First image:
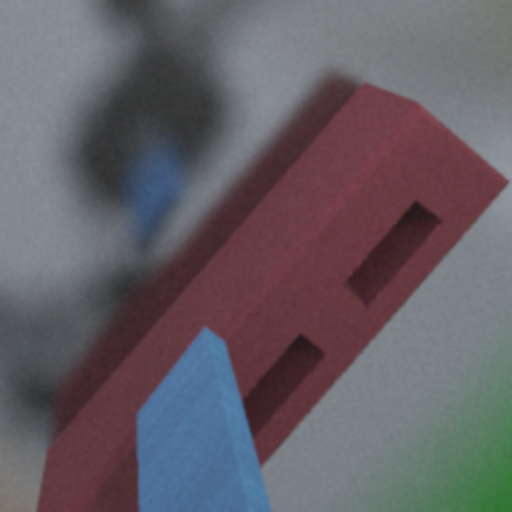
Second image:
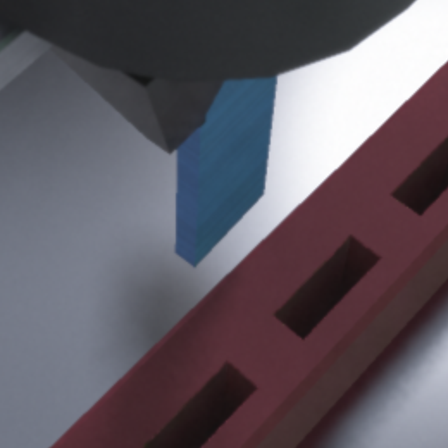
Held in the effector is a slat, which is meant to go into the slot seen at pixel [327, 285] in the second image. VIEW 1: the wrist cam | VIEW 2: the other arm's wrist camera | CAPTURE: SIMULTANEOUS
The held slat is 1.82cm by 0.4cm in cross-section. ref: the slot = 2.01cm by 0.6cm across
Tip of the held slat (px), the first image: [180, 377]
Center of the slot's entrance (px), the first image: [276, 387]
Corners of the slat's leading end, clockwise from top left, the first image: [204, 326], [224, 340], [156, 427], [137, 413]
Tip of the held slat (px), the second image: [220, 223]
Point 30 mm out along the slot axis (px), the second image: [348, 183]
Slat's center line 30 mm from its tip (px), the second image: [227, 113]
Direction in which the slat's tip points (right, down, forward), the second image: [0.06, 0.67, 0.74]
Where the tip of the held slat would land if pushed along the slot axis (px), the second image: [219, 244]
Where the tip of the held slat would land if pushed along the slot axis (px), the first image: [177, 350]

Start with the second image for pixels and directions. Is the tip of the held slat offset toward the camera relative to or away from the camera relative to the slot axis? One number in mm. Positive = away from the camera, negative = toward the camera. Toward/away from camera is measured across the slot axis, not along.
4

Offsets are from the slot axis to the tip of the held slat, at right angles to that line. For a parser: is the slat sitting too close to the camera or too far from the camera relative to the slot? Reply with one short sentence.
It is too far from the camera.

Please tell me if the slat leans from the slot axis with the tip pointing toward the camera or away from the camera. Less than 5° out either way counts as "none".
none

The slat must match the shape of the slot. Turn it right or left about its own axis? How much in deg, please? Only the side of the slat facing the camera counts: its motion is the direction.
Left, 3°

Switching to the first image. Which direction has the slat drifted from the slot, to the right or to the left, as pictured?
It has drifted to the left.
